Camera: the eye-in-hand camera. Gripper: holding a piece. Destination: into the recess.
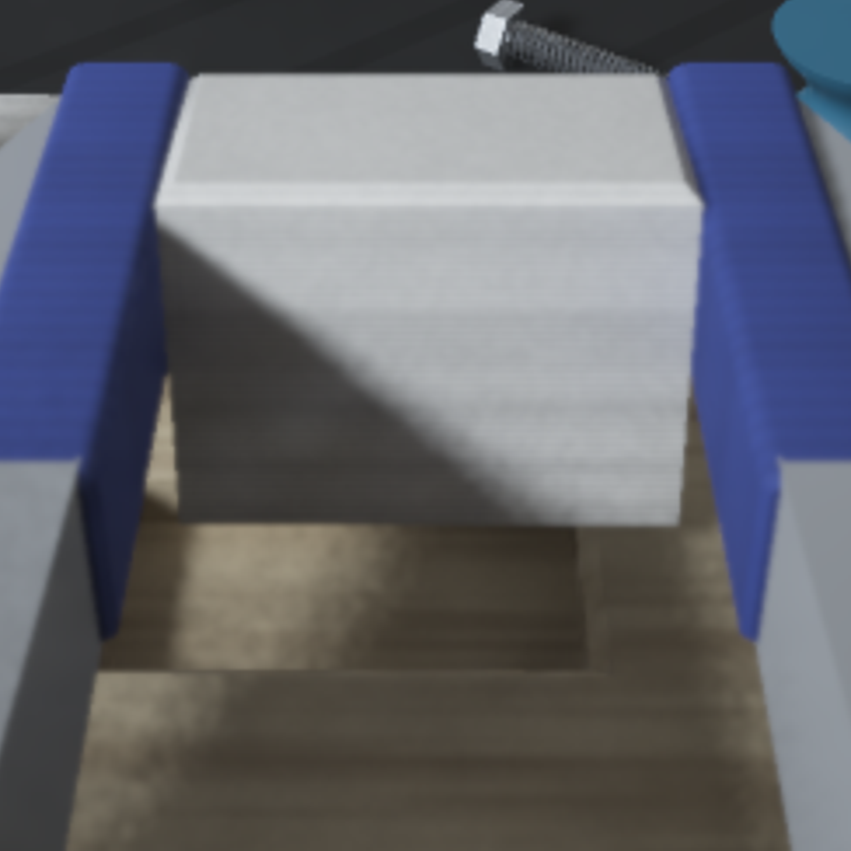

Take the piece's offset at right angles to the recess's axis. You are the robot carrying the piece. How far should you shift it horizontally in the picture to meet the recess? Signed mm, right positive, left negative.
-5.6 mm

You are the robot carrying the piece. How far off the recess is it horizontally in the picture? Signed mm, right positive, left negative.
+5.6 mm

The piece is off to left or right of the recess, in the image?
Right

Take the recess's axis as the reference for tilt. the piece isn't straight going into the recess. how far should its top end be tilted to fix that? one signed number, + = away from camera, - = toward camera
-5.4°
